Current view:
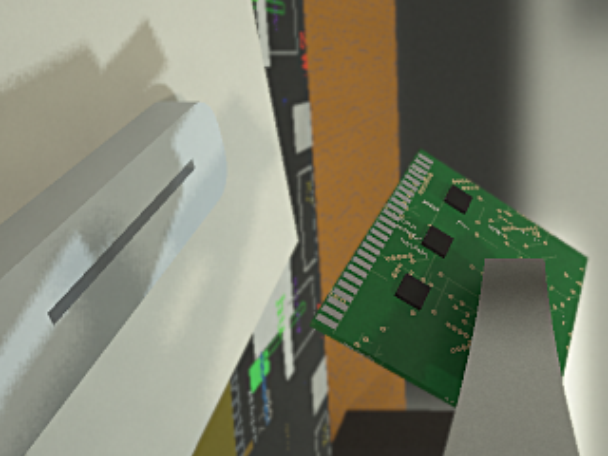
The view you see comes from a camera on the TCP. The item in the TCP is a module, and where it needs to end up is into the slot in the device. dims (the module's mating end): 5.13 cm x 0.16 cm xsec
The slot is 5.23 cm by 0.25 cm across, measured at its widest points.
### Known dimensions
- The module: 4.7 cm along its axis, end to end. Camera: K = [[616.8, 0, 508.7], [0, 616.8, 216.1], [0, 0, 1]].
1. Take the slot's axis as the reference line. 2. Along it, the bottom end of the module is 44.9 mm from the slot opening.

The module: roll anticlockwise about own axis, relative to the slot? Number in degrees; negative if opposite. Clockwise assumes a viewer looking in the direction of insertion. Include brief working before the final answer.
Across its leading end, its midline runs from [311, 320] to [417, 152]
Matched to the slot, that would run from [322, 302] to [407, 168]
So it's rolled about 12° anticlockwise
Final answer: 12
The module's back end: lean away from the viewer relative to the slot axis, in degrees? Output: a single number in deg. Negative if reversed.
12
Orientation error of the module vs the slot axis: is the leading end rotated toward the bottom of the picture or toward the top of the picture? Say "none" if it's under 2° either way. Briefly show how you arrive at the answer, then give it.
Leading end at [372, 223]
30 mm back along its center line: [501, 301]
If it were straight, that would be at [527, 225]
The difference has a component of 78.0 px toward the bottom of the picture
At about 5.04 px/mm, that's 78.0 / 5.04 = 15.5 mm
Its back end leans asin(15.5 / 30) = 31° that way, so its leading end points toward the top of the picture
Final answer: Up
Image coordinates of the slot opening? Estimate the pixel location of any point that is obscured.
[135, 226]
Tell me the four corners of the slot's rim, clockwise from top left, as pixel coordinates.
[192, 158], [195, 168], [53, 325], [47, 313]
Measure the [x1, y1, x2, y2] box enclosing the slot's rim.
[47, 158, 195, 325]
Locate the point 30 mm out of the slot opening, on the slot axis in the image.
[293, 229]
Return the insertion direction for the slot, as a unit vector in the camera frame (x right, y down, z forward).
[-1.00, -0.02, -0.02]
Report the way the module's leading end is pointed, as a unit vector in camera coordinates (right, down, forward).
[-0.83, -0.53, -0.18]
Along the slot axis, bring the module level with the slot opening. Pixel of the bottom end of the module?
[138, 219]
